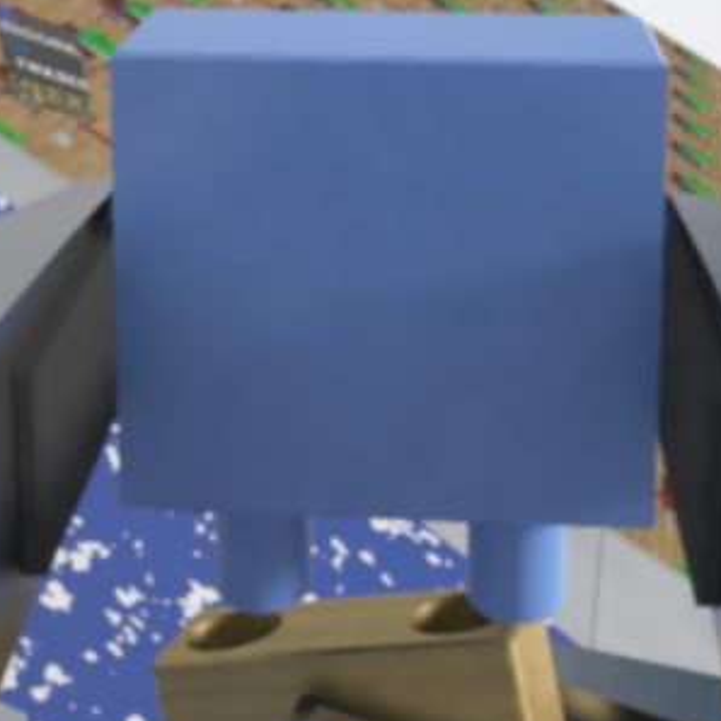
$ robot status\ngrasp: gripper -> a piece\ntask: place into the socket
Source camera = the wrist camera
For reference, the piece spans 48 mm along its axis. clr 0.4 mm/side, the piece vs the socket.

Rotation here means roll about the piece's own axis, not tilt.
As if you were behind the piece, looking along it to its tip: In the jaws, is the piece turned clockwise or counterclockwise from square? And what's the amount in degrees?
0 degrees
